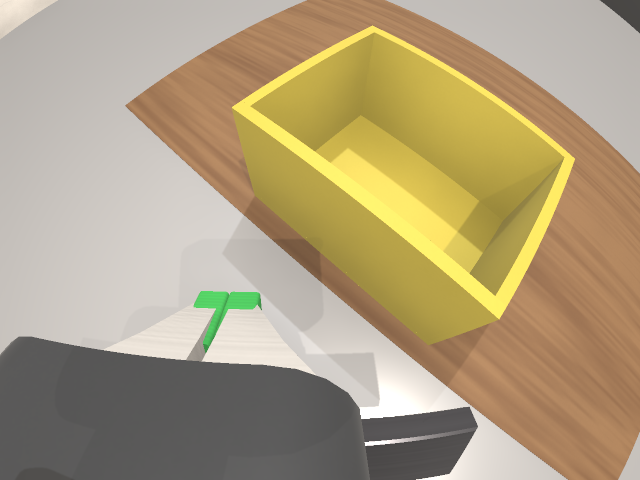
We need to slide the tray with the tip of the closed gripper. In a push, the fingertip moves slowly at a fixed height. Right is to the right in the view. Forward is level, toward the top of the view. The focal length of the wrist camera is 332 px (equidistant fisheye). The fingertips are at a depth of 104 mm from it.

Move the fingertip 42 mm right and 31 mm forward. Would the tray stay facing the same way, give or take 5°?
Yes

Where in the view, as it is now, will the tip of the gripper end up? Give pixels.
[356, 215]

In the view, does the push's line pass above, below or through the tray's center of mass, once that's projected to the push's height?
Through it

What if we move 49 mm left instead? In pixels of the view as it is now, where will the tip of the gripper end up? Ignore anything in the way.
[106, 293]

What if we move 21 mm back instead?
[226, 364]
